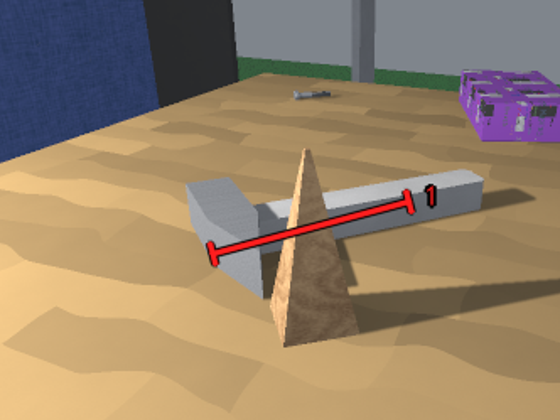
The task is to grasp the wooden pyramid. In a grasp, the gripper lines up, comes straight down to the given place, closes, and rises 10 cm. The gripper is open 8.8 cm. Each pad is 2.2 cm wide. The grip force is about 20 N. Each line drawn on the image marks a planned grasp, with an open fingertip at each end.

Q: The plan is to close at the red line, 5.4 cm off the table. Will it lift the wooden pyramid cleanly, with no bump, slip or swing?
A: No
